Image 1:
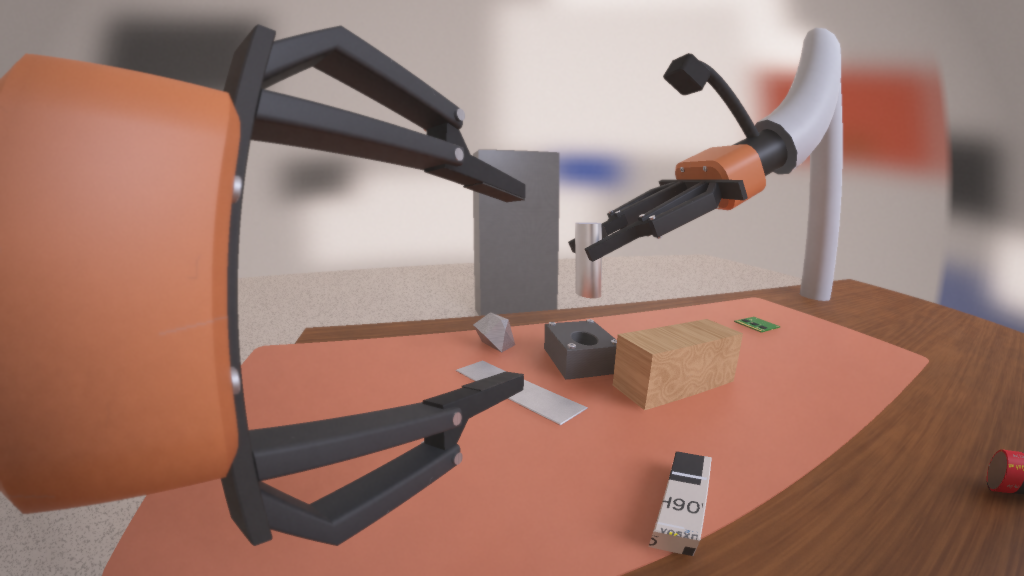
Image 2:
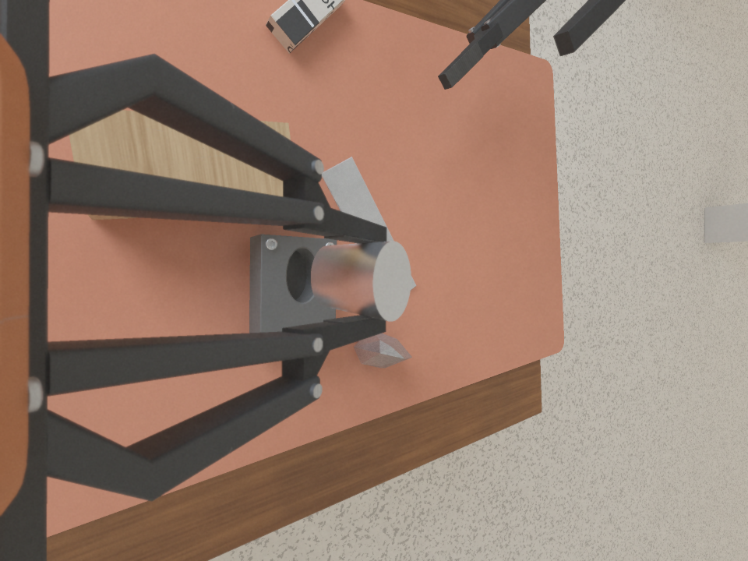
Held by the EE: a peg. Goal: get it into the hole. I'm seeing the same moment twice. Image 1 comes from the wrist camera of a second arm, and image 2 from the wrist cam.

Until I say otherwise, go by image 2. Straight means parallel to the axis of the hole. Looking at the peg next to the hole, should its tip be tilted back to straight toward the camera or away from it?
Its tip should be tilted back away from the camera.
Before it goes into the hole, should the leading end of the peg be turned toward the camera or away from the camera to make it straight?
away
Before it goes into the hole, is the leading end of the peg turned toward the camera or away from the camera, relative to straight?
toward
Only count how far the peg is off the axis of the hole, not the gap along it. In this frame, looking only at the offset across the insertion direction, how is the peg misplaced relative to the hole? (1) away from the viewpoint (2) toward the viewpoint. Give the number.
2
